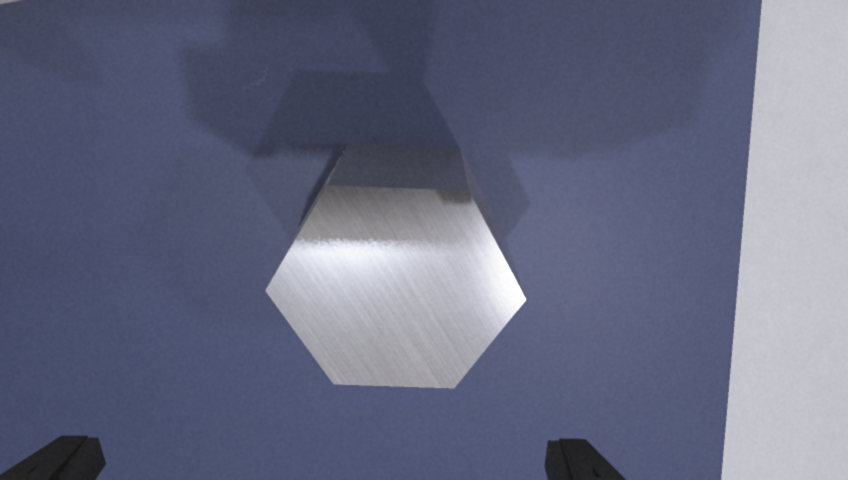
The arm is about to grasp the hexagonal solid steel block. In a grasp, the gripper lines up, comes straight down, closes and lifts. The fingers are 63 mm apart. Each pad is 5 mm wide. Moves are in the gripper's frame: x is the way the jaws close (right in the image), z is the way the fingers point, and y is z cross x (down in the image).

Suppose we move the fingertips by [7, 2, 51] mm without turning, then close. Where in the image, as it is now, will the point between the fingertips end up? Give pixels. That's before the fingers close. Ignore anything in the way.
[392, 289]

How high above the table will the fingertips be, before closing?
28 mm

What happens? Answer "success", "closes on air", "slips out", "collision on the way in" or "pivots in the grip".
success

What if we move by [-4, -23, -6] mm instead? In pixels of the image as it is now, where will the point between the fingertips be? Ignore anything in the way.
[272, 340]
